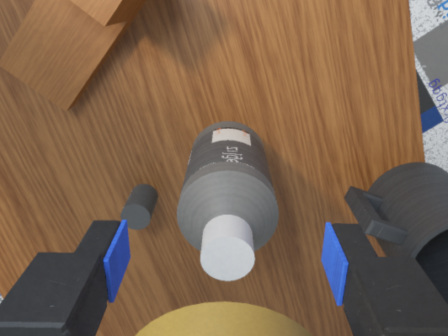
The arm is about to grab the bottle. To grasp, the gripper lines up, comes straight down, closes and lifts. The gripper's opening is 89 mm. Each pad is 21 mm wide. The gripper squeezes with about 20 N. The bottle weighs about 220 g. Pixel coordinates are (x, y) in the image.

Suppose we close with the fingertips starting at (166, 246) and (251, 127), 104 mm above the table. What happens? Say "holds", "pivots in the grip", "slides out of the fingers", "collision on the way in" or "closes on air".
slides out of the fingers
